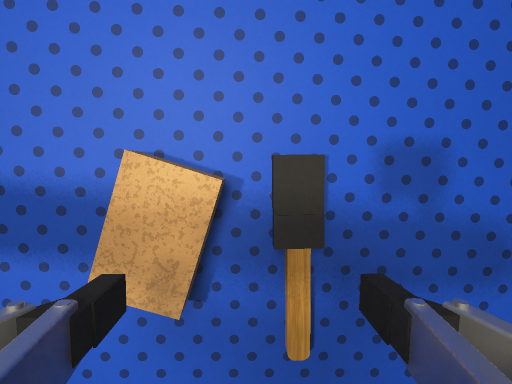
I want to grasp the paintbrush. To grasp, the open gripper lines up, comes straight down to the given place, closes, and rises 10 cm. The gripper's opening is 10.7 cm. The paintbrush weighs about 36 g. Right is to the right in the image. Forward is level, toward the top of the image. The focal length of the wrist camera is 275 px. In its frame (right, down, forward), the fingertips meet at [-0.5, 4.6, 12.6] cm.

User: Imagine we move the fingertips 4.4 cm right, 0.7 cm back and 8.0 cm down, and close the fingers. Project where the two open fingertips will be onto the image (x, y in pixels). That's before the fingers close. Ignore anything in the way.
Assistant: [232, 250] and [372, 251]

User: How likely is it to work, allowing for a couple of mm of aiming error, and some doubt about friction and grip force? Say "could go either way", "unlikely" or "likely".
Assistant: could go either way

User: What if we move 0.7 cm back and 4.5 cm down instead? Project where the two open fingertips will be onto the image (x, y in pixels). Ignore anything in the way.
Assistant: [158, 269] and [330, 269]

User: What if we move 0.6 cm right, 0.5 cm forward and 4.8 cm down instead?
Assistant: [169, 249] and [338, 250]
